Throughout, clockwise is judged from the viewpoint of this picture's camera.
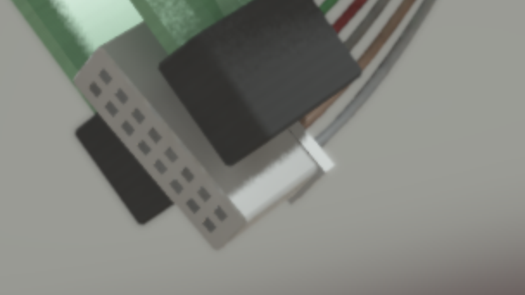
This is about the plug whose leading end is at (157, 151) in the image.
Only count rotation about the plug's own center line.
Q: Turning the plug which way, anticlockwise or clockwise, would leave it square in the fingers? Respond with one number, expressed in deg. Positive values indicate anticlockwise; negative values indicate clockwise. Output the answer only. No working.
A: -8
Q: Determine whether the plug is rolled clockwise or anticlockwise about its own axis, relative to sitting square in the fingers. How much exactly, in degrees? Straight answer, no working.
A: Anticlockwise, 8 degrees
